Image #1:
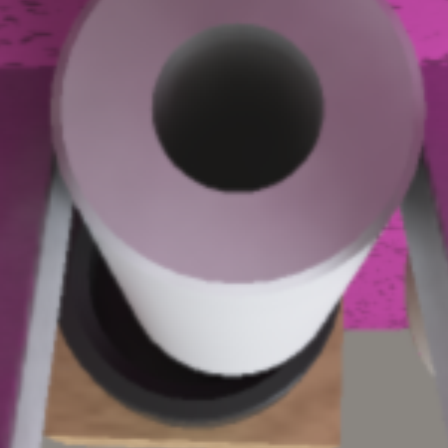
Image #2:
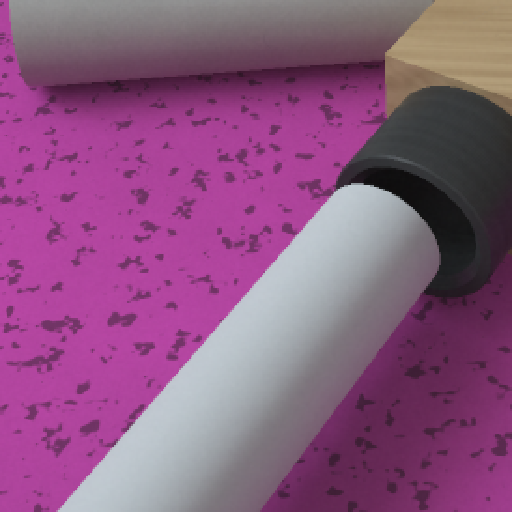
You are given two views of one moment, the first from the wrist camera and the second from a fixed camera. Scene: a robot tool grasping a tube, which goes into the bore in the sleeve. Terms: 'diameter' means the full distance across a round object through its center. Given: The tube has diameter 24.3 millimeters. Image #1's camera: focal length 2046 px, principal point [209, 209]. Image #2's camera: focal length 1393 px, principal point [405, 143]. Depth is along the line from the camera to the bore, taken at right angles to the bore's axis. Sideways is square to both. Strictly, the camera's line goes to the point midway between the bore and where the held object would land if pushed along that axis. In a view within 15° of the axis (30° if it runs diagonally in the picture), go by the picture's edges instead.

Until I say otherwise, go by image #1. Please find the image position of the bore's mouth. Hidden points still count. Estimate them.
[196, 274]
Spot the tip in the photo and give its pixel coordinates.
[231, 268]
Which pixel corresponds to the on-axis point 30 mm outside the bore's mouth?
[195, 243]
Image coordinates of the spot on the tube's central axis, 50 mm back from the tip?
[233, 212]
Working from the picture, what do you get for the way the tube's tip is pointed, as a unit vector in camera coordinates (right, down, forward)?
[0.01, 0.13, 0.99]
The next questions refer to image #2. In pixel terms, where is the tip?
[382, 236]
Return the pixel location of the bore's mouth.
[411, 229]
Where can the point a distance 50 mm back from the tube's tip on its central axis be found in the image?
[228, 427]
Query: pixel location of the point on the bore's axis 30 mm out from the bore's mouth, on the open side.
[325, 338]
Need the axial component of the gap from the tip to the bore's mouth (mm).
3.7 mm
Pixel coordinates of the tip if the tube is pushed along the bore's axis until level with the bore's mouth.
[392, 223]
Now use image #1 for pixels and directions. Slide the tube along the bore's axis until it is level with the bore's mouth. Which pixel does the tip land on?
[231, 272]
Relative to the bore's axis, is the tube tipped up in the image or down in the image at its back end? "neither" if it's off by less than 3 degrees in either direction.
neither
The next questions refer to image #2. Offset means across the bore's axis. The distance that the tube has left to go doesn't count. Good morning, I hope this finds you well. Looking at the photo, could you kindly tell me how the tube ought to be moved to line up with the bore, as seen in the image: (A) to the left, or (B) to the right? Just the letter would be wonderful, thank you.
B
